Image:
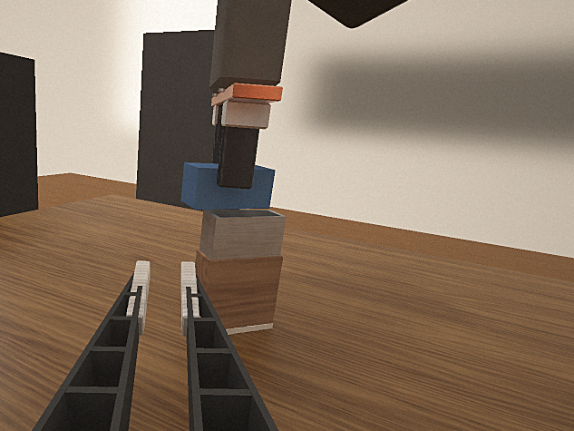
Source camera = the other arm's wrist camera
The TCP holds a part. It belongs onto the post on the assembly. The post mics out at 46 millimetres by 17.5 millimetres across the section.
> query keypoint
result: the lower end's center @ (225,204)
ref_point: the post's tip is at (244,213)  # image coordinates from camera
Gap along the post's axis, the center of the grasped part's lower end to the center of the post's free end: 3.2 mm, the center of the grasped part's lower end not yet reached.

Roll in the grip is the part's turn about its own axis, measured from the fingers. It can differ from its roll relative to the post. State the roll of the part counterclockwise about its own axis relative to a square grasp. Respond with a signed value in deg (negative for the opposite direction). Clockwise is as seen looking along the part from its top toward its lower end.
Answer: 21

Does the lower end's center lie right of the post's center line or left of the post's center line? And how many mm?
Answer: Left, 12 mm

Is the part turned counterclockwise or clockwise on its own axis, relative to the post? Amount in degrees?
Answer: Counterclockwise, 1°

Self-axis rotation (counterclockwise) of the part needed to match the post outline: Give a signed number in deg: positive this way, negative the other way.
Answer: -1

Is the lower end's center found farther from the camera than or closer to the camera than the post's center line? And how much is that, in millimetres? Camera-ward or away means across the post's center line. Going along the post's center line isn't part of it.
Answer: Hard to tell from this view: somewhere between 2 mm closer and 10 mm farther. I'd look again from closer, or from another side.

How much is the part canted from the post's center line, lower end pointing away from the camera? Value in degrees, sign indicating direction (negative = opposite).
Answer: 1

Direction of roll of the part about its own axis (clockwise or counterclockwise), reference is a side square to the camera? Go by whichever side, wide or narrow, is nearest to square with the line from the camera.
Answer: Counterclockwise

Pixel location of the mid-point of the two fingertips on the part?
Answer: (229,182)

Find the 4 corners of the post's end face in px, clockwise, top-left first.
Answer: (203,210), (269,209), (286,216), (216,217)

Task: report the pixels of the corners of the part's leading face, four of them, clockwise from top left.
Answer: (180,201), (251,200), (269,208), (194,209)

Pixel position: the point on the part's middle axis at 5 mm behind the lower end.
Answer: (226,196)

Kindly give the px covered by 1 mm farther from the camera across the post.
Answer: 0.4

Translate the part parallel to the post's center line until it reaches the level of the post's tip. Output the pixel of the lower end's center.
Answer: (224,210)
